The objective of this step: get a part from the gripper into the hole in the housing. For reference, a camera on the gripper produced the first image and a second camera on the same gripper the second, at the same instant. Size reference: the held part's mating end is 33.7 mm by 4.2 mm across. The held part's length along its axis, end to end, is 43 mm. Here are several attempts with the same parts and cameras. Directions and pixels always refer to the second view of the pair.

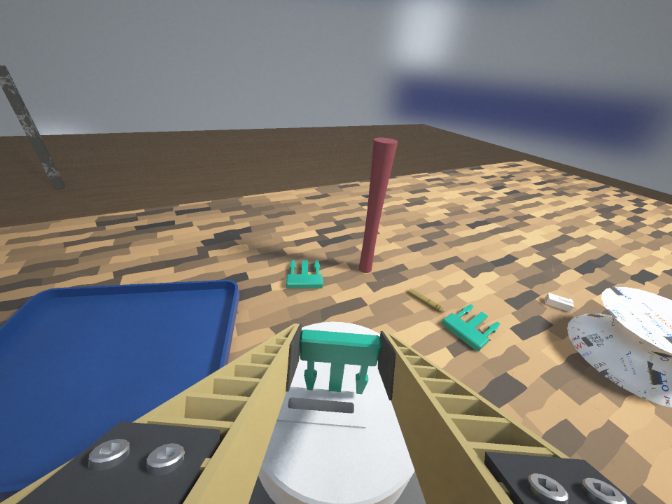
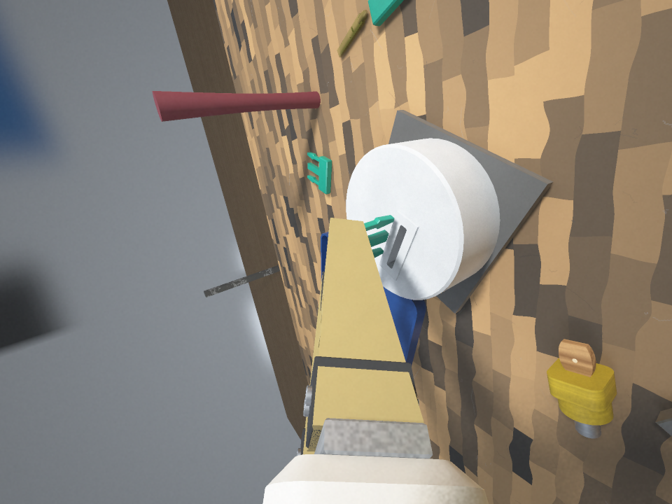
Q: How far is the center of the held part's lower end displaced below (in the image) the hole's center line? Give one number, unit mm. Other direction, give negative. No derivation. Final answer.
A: -10.1
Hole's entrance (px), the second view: (396, 248)
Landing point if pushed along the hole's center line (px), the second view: (391, 233)

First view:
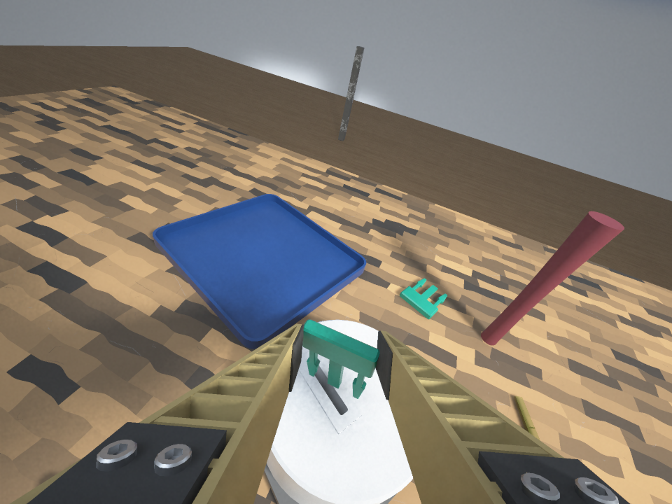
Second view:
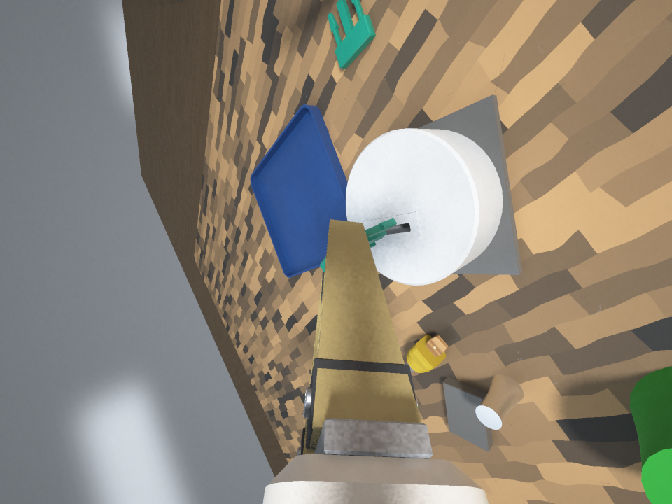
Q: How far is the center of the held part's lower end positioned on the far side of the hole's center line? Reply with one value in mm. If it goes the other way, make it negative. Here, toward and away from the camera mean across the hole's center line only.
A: -4.0
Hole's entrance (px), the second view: (388, 230)
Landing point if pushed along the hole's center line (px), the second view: (393, 229)

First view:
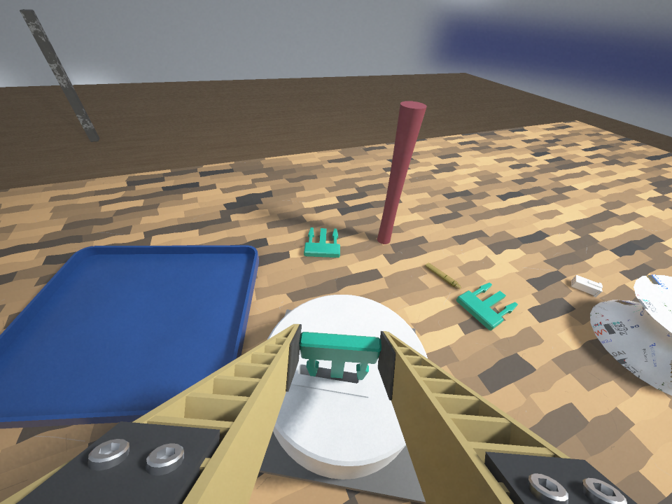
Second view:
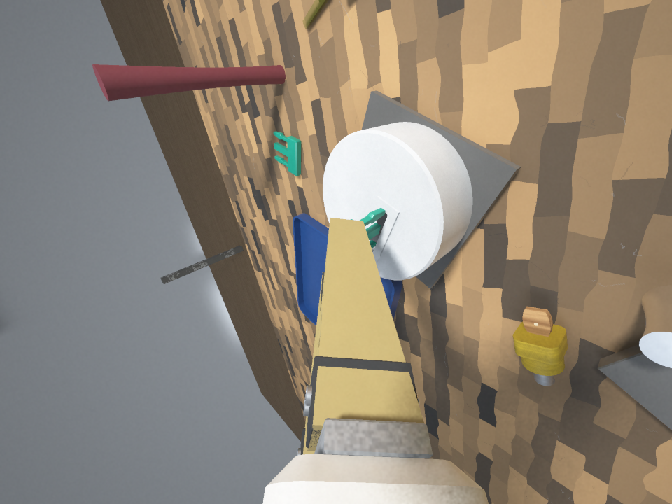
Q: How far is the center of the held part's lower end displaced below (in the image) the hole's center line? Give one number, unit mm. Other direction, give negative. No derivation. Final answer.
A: -2.4
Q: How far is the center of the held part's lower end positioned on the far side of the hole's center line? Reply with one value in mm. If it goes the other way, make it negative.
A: -4.1
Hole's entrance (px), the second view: (376, 232)
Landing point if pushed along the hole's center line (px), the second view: (378, 227)

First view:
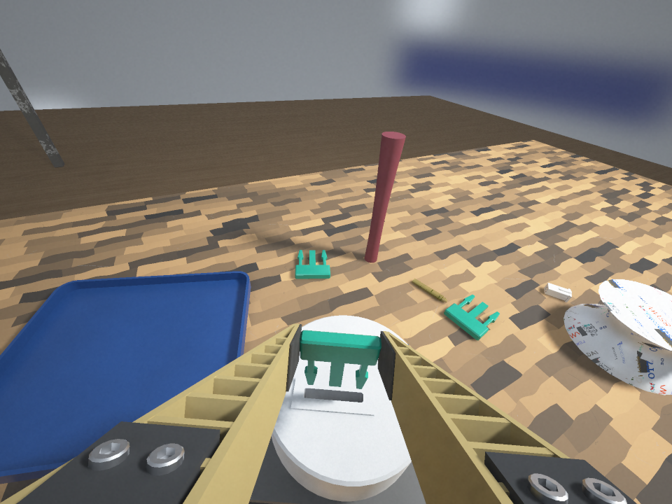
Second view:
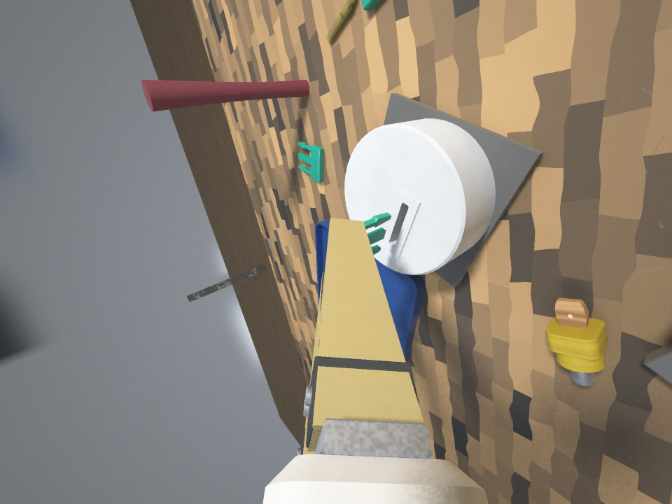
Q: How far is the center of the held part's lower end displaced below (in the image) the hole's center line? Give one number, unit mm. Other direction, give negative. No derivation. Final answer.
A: 0.0
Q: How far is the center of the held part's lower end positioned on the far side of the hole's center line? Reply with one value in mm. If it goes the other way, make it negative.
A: 0.0
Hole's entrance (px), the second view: (398, 226)
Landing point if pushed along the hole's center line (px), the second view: (398, 226)
